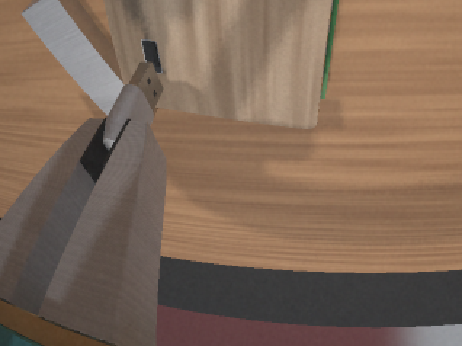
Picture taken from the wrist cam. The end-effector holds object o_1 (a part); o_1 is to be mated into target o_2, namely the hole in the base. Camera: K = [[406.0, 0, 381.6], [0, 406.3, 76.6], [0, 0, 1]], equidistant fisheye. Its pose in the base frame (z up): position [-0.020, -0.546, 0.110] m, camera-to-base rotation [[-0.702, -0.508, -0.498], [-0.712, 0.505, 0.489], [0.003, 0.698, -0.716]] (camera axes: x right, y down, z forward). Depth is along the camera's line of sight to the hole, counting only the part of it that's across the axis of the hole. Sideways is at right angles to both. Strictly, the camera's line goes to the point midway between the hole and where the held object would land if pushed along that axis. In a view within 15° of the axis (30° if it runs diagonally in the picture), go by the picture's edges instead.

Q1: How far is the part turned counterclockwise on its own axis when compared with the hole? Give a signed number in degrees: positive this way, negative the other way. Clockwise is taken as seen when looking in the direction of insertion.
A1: +11
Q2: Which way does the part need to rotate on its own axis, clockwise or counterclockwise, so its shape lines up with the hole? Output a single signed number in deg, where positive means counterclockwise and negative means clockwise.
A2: -11
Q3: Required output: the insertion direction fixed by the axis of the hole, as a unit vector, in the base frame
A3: [-0.04, 0.06, -1.00]
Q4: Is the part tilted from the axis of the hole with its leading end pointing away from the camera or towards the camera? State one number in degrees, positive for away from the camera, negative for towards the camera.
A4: 0
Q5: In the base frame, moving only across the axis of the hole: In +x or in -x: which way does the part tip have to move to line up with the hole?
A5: +x
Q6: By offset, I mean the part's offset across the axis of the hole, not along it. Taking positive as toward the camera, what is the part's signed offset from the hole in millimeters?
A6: -3.2 mm
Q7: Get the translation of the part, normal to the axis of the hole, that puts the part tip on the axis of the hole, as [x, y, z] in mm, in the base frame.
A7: [3.4, -3.2, -0.3]
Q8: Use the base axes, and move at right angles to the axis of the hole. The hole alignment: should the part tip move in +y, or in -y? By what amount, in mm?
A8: 3.2 mm -y
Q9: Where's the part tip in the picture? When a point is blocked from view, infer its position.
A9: (152, 75)
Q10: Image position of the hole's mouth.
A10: (151, 56)
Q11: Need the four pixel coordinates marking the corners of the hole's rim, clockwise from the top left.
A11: (141, 39), (155, 41), (161, 73), (148, 71)
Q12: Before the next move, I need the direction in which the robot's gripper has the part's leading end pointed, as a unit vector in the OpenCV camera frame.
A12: [-0.05, -0.67, 0.74]
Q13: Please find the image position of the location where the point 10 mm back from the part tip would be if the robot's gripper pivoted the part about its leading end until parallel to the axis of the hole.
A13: (140, 96)
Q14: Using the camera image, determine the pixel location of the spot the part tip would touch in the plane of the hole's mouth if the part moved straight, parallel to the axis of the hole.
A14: (156, 68)
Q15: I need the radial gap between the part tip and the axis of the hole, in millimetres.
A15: 4.6
